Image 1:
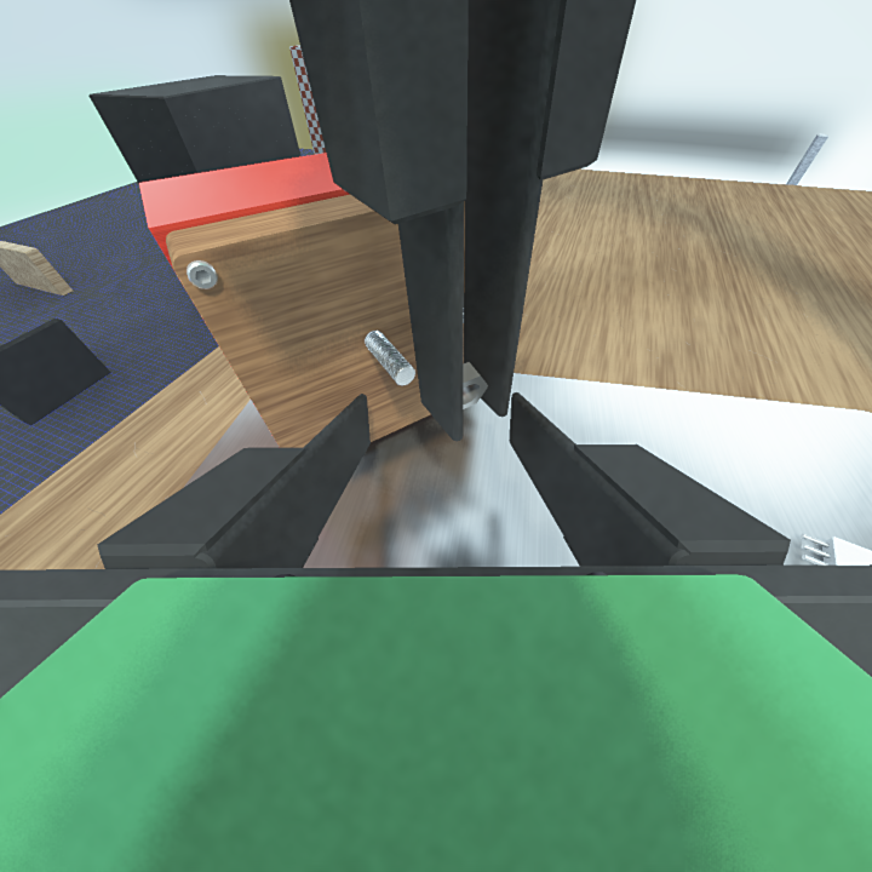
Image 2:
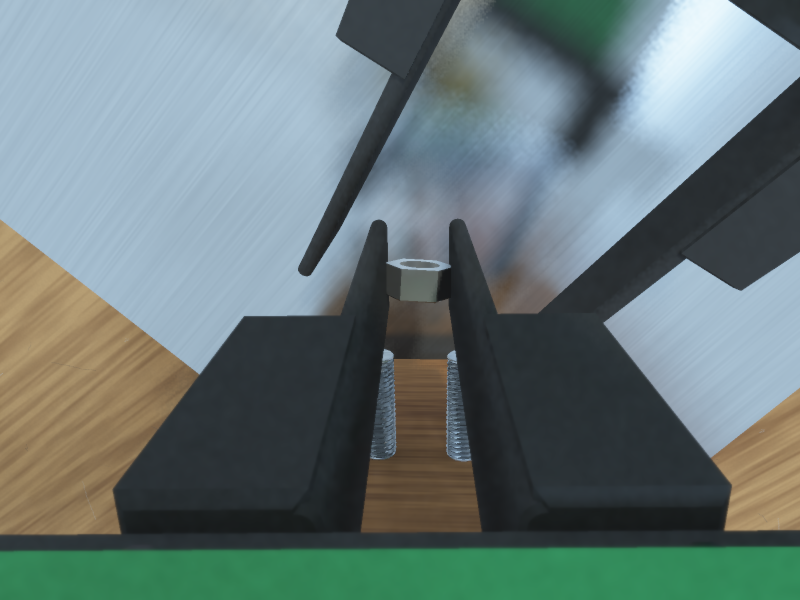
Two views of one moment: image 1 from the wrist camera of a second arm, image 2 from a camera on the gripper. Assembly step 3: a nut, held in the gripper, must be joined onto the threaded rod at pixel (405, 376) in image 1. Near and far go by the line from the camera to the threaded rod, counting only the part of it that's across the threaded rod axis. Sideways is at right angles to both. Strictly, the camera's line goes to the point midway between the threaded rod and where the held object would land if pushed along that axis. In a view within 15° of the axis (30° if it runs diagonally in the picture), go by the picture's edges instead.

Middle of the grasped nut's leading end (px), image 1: [457, 380]
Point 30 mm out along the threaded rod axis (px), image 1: [453, 432]
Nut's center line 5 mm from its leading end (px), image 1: [465, 390]
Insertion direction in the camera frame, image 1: [-0.52, -0.65, 0.55]
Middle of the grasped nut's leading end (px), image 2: [417, 295]
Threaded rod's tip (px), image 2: [464, 355]
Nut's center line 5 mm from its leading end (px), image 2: [419, 272]
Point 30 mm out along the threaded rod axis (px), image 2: [466, 226]
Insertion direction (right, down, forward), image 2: [0.01, 0.95, 0.31]
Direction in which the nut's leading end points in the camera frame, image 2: [-0.06, 0.97, 0.22]
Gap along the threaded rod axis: 16.2 mm
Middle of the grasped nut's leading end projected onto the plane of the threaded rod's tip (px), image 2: [418, 364]
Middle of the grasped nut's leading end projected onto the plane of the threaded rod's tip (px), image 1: [430, 353]
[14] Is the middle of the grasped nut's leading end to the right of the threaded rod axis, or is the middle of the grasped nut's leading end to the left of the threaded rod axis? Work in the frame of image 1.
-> Right
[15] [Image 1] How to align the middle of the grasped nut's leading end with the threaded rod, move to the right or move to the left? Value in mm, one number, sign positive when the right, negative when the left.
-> -11.5
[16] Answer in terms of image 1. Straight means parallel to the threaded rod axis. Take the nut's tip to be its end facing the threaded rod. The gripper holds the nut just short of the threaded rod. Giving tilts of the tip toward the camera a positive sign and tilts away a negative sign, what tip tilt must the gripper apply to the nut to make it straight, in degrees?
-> -3°
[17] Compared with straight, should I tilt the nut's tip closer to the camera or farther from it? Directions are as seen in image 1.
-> Farther from the camera.
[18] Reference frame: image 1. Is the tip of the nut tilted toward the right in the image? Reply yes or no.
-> yes
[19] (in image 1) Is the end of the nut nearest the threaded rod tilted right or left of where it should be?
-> right
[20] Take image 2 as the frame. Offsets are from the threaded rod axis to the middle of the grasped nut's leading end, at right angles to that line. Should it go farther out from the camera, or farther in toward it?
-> Farther out from the camera, 5.3 mm.
